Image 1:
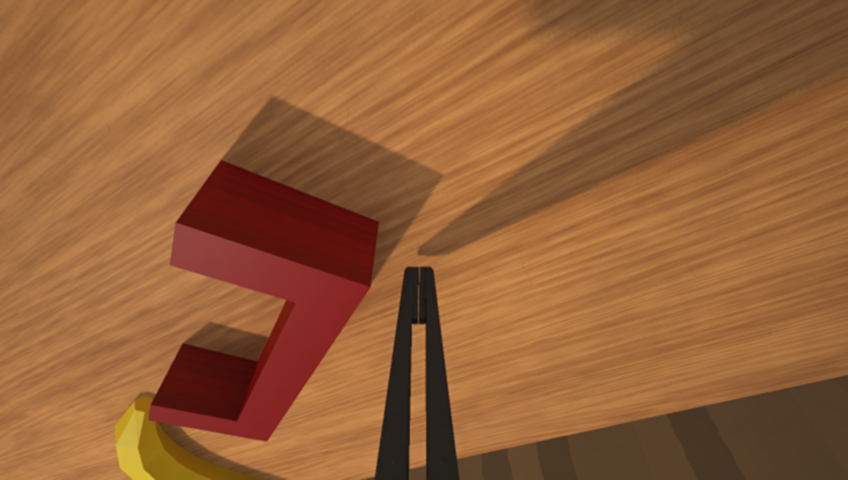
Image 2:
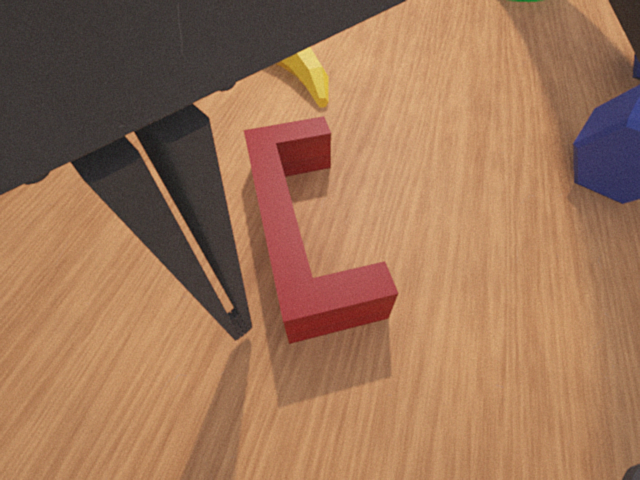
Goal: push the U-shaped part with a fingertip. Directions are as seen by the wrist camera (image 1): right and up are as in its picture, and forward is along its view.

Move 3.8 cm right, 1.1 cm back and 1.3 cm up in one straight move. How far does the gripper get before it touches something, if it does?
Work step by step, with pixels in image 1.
Path of the gripper's tip: [419, 269] to [534, 233]
Height above the table: 0.5 cm to 0.5 cm
Nothing is in the way.
Answer: All the way
